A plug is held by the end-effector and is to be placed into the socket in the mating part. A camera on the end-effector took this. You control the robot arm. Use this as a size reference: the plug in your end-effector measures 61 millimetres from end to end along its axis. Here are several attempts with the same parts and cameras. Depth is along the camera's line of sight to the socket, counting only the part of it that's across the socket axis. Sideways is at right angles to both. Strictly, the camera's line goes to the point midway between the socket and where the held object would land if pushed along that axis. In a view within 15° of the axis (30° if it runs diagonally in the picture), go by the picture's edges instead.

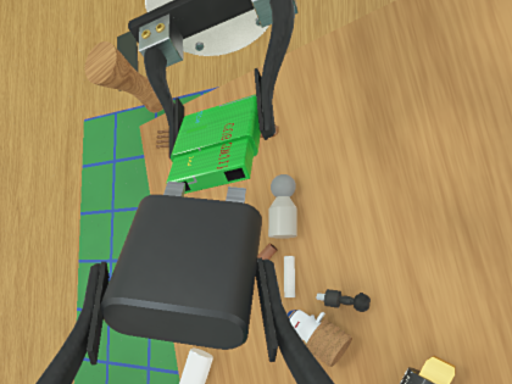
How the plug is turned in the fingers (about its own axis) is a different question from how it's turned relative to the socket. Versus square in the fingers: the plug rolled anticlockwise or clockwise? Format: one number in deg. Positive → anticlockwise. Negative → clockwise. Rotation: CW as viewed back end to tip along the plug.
0
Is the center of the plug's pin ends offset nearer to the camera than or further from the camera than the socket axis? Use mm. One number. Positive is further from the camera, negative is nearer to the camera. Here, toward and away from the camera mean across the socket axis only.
-2.1
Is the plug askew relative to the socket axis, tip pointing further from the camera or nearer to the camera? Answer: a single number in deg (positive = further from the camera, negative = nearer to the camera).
0
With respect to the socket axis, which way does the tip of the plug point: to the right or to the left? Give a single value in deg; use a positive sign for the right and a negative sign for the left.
0
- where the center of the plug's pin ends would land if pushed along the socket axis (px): [209, 177]

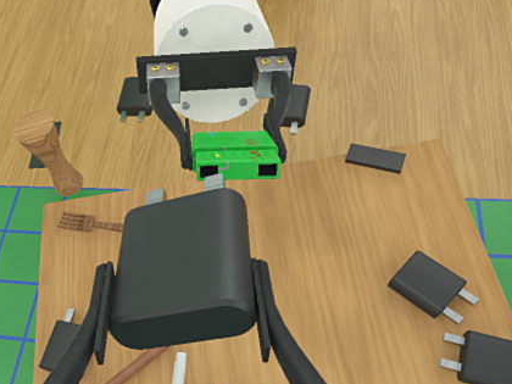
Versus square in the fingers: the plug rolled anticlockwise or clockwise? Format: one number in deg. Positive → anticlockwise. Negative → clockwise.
17
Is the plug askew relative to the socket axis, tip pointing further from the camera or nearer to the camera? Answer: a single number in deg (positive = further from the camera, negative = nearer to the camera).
-22
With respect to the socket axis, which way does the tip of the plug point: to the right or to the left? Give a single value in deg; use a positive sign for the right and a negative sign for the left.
4
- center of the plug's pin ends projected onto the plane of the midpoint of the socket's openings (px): [186, 177]

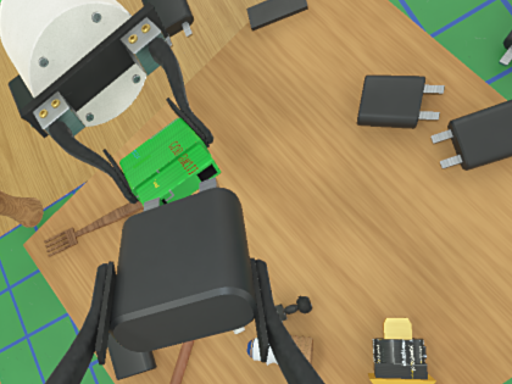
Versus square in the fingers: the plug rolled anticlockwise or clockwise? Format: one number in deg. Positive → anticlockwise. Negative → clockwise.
21
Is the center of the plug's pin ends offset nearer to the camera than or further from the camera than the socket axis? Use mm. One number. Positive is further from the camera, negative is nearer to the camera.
-2.3
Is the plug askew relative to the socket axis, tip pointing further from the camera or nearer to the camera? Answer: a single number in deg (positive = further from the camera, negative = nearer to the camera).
0
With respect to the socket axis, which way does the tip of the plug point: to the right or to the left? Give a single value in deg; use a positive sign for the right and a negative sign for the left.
19
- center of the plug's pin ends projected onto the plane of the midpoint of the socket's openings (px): [177, 188]

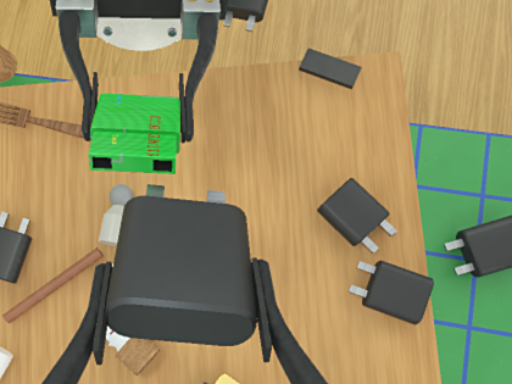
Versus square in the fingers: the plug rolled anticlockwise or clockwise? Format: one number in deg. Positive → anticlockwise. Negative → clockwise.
-8
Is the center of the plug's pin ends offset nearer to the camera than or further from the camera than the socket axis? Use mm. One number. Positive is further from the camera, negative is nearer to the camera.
6.7
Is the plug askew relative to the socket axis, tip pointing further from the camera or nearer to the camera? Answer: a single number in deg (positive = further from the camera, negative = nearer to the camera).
-1
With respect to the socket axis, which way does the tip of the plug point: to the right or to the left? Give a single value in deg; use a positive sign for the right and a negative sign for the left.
2
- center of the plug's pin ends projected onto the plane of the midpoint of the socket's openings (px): [185, 183]

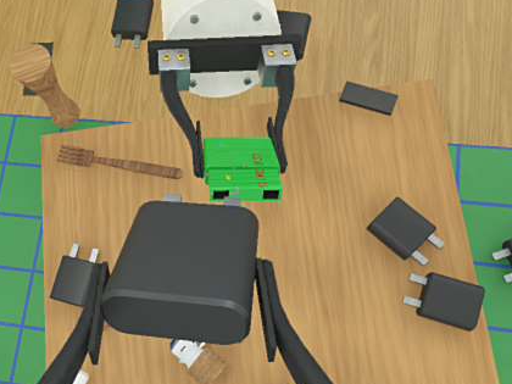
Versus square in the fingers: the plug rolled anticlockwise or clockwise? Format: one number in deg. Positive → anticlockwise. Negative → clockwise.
0
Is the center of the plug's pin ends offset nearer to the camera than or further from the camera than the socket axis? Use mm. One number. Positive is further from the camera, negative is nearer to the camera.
-20.9
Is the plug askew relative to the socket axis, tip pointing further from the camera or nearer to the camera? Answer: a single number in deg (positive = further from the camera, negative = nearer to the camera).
2
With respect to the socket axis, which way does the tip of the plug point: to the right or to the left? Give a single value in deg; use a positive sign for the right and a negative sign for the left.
10
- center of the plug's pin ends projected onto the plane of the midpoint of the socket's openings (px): [200, 159]

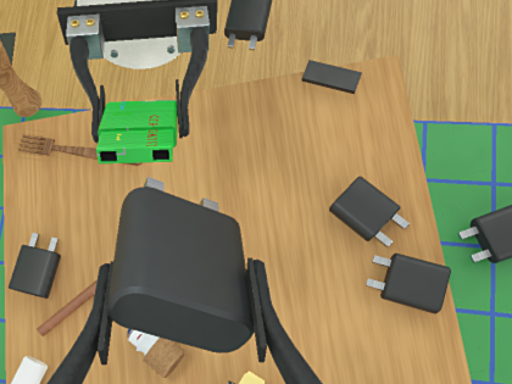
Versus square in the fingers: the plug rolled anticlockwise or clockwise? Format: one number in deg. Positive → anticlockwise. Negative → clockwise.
-27
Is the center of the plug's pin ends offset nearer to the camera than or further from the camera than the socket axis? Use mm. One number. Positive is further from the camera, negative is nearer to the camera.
-2.8
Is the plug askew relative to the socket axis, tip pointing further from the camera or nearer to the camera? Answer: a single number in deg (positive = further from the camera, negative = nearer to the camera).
-4
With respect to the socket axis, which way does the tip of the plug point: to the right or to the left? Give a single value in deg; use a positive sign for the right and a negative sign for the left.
-1
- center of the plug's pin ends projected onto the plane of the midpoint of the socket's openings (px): [181, 154]

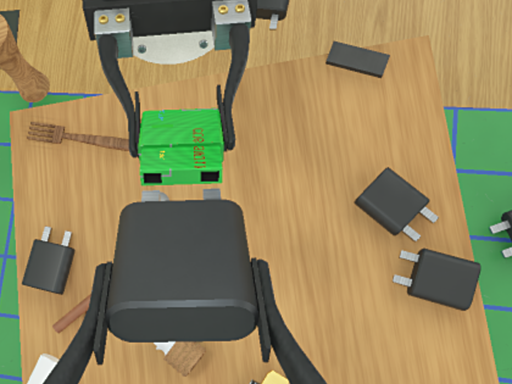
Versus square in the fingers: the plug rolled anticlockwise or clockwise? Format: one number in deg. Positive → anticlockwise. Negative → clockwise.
0
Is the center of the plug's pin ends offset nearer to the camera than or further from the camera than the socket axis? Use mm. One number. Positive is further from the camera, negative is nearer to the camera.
0.0
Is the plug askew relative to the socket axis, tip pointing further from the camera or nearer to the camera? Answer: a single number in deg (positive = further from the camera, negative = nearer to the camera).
0
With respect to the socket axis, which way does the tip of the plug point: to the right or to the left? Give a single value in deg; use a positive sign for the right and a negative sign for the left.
0
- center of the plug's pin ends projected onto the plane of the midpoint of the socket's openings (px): [181, 177]
